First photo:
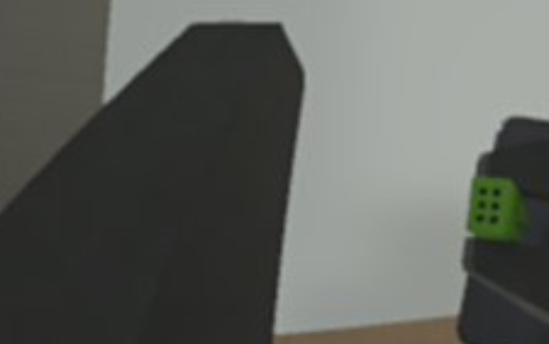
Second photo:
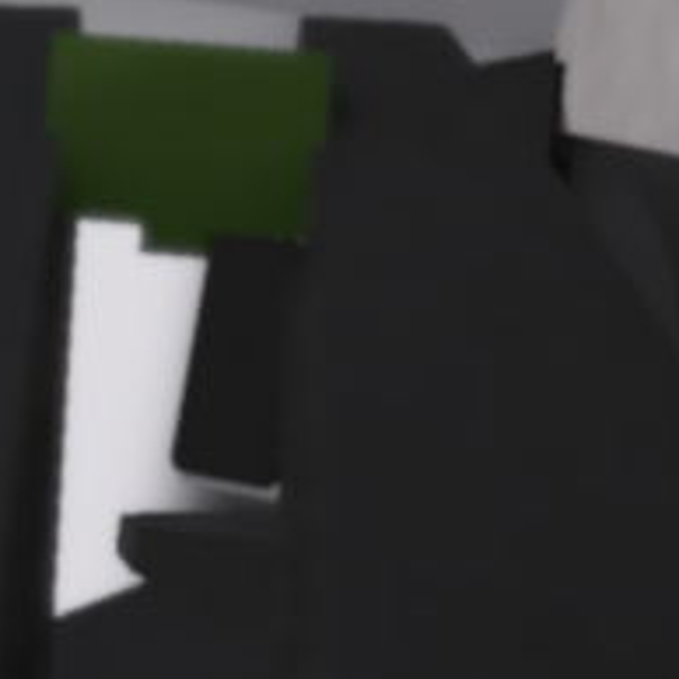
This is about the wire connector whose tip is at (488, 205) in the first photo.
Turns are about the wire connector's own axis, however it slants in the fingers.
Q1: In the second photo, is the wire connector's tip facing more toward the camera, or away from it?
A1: away
